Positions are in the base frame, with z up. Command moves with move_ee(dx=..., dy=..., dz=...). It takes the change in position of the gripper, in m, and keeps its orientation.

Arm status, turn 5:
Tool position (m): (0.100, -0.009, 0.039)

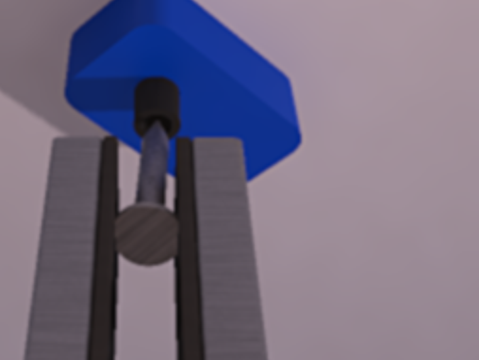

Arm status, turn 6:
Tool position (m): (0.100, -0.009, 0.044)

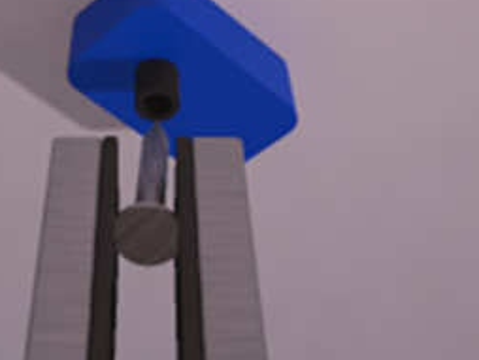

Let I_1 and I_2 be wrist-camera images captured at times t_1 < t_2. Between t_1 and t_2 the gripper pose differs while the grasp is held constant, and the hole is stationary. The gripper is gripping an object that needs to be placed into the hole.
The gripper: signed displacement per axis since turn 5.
(0.000, 0.000, 0.005)
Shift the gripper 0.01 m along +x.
move_ee(dx=0.010, dy=0.000, dz=0.000)
